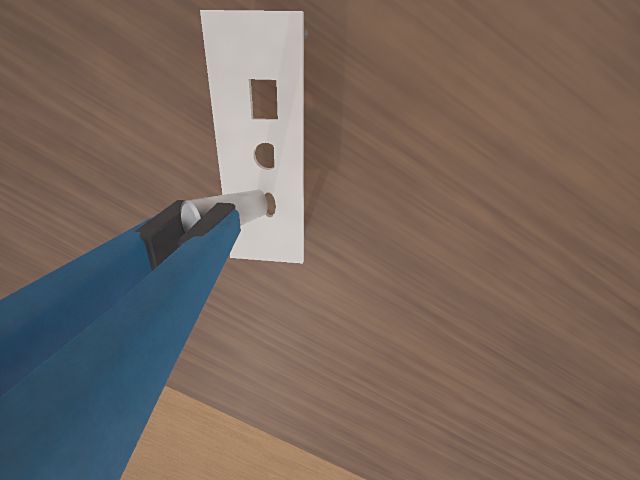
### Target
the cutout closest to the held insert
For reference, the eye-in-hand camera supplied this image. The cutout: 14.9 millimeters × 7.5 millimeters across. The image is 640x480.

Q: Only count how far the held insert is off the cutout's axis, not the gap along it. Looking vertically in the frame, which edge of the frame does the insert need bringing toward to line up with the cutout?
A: The bottom edge

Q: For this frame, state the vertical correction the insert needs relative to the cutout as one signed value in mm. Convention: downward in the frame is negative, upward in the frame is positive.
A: -2.6 mm

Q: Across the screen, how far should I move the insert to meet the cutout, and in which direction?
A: 3.4 mm to the right

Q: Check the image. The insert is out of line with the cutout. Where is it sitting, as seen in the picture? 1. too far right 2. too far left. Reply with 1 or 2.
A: 2

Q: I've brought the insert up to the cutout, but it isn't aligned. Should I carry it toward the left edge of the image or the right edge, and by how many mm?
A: The right edge, 3.4 mm

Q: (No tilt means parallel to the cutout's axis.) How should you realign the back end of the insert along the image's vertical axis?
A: Tilt it down

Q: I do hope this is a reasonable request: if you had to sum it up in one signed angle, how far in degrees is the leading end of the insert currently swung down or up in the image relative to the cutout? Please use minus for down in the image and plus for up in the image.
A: -17°

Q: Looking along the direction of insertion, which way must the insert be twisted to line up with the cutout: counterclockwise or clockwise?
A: clockwise

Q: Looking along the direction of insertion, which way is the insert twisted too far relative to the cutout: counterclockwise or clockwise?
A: counterclockwise

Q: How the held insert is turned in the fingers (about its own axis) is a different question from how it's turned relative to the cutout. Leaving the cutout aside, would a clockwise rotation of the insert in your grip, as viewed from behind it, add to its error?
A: No

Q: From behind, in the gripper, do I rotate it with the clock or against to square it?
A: with

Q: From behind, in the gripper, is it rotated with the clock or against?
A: against
